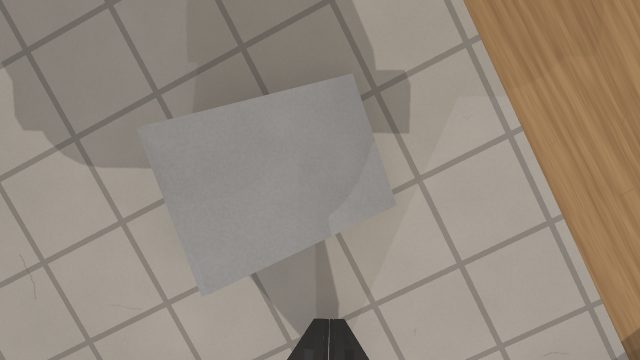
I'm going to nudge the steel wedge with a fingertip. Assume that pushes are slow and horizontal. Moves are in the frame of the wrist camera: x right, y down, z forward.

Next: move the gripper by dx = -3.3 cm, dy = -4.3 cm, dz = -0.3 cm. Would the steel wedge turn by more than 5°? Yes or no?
Yes

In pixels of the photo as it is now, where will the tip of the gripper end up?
[232, 220]

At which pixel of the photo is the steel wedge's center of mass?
[263, 179]
